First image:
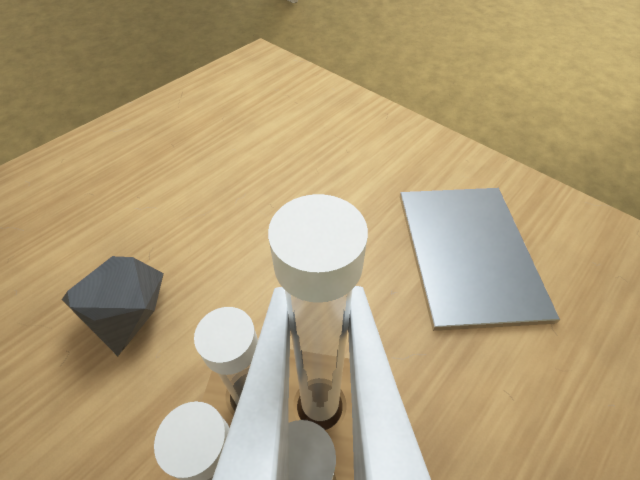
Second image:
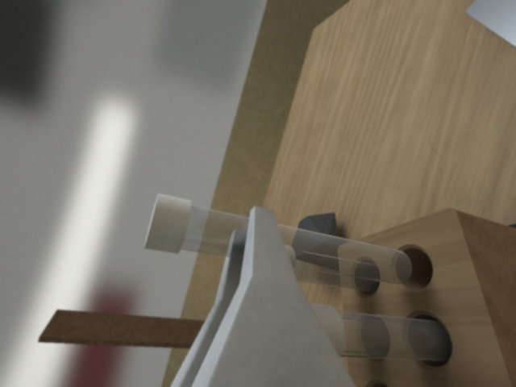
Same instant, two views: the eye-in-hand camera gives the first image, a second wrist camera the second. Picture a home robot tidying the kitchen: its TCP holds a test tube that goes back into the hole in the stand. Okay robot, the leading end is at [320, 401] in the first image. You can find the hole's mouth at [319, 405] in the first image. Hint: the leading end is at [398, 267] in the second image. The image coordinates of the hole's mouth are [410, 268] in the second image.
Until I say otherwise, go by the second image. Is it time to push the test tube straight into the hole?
Yes. It's lined up and straight, so slide it straight in.
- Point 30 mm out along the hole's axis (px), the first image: [319, 380]
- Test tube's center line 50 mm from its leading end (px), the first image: [319, 350]
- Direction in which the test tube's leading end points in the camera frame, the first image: [0.00, 0.61, 0.79]
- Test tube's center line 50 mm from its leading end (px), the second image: [299, 248]
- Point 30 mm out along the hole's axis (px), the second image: [357, 257]
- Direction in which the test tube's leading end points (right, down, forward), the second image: [0.91, 0.24, 0.33]
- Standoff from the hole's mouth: 7.7 mm
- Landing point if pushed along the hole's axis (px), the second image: [411, 269]
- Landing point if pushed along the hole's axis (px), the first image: [320, 407]
